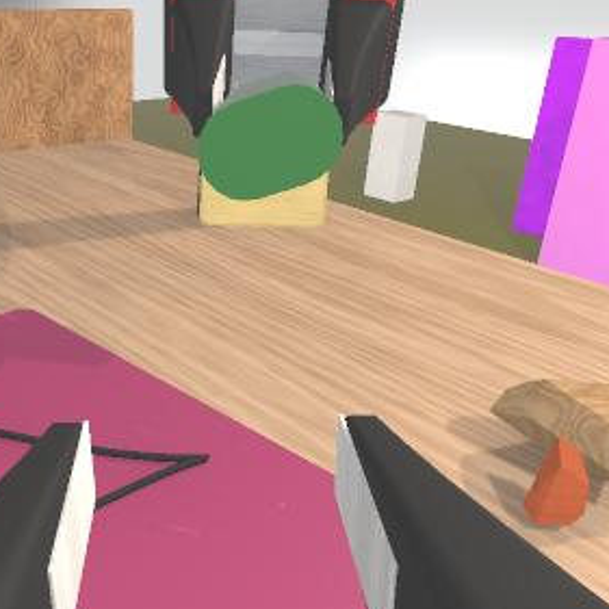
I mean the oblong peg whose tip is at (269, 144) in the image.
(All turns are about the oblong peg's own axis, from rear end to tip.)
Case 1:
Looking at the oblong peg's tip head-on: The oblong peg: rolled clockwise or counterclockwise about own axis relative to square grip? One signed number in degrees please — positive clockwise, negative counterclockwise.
-21

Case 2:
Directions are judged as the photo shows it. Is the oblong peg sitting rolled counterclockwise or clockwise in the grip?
Counterclockwise

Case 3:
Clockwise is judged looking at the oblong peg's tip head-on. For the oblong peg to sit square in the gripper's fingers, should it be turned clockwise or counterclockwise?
Clockwise

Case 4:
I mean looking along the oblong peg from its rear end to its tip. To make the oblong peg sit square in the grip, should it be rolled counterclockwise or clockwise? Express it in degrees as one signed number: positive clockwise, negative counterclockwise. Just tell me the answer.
-21
